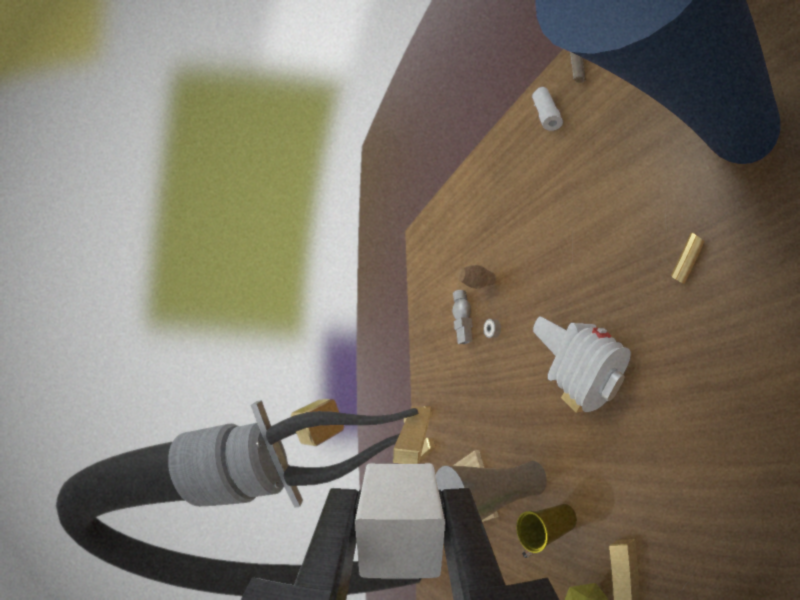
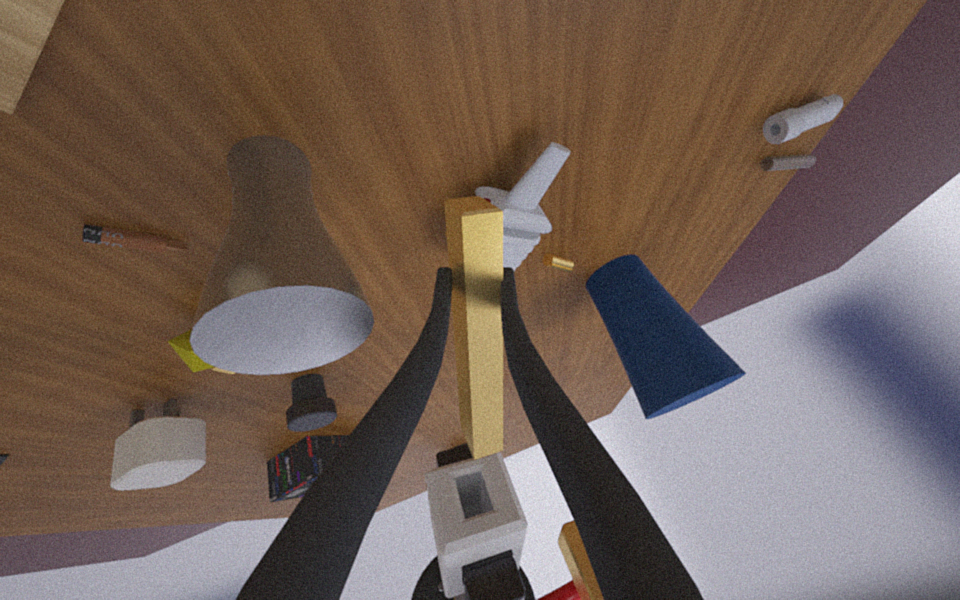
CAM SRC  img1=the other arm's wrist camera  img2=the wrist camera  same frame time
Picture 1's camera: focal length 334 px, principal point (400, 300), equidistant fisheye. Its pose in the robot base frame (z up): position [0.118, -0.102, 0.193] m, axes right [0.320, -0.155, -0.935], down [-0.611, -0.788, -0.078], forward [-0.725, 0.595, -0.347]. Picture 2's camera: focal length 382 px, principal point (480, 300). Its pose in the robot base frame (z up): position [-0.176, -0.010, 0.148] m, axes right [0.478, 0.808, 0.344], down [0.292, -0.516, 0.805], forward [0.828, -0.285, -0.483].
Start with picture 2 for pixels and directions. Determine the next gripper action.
Tilt the gripped workpiece's tail end 3° right and 9° toward the camera, pivoting on its tip. Twist it 3° clockwise, as seen from its tail end. Move the gripped workpiece 2.3 mm left and 2.9 mm toward the camera. Then slide it straight in.
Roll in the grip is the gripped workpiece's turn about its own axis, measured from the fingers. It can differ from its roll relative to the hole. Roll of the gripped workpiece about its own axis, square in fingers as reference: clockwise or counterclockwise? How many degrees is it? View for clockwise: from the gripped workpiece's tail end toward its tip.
Counterclockwise, 20°
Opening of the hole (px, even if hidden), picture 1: (402, 489)
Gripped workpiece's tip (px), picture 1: (406, 457)
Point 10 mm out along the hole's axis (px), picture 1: (402, 479)
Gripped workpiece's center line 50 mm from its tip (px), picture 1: (416, 425)
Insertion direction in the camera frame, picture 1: [0.00, 0.00, -1.00]
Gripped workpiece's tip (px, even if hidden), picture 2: (481, 439)
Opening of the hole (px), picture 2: (473, 491)
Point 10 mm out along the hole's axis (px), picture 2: (473, 477)
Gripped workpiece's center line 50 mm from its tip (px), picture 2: (476, 308)
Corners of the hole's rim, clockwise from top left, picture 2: (454, 475), (481, 467), (494, 507), (464, 517)
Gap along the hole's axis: 28.7 mm
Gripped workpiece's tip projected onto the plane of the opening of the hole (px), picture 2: (479, 483)
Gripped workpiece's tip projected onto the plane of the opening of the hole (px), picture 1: (407, 484)
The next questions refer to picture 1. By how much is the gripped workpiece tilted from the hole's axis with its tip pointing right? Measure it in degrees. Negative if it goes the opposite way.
-9
